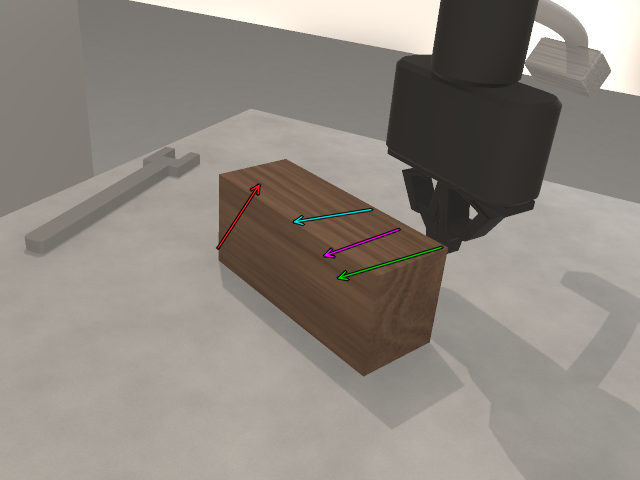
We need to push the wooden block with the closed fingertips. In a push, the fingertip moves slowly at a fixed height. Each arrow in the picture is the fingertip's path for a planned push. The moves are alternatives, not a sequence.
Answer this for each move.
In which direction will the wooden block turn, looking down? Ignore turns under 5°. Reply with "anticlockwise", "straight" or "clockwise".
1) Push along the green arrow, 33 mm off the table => clockwise
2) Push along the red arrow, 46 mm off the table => clockwise
